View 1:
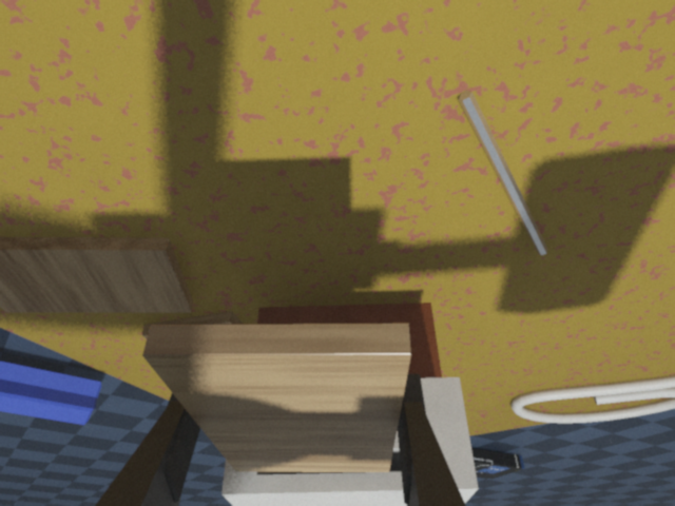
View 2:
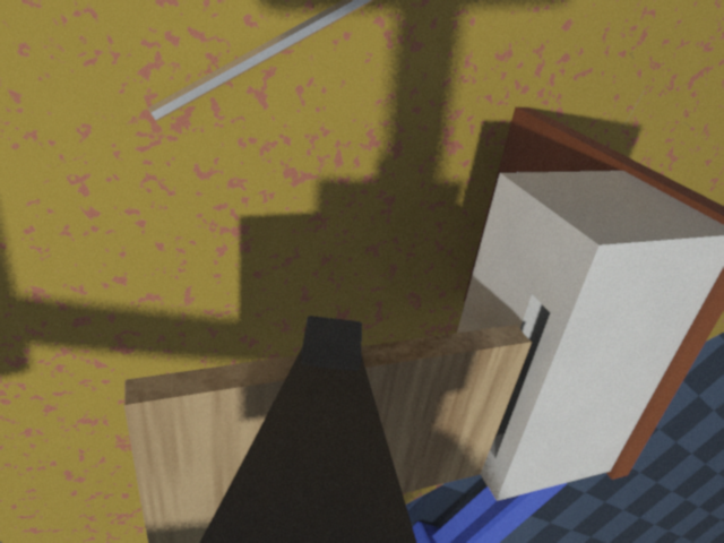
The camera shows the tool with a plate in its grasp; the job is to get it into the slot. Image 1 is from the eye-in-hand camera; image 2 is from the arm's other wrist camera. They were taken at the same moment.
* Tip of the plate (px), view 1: (312, 461)
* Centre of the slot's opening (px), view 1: (333, 461)
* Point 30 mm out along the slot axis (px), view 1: (329, 429)
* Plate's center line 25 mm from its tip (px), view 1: (305, 435)
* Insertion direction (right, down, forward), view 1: [0.03, 0.60, 0.80]
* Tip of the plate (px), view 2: (497, 405)
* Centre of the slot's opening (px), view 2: (512, 382)
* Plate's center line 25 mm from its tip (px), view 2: (401, 424)
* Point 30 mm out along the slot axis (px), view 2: (394, 403)
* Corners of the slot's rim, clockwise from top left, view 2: (531, 294), (550, 312), (495, 458), (482, 438)
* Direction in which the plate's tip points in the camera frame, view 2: [0.94, -0.08, 0.34]
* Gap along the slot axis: 2.7 mm
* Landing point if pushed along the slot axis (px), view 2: (507, 403)
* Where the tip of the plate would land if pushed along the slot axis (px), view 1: (313, 464)
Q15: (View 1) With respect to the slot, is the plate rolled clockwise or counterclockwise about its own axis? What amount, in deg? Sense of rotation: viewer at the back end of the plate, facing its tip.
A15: 2° clockwise
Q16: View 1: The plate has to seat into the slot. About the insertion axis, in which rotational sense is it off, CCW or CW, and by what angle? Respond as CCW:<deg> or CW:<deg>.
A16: CW:2
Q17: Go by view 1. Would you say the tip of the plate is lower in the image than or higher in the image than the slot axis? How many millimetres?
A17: 0.7 mm lower
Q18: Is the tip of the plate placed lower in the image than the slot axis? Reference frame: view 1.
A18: Yes
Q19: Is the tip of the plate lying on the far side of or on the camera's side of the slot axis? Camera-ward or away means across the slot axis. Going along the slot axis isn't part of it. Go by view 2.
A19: Far side
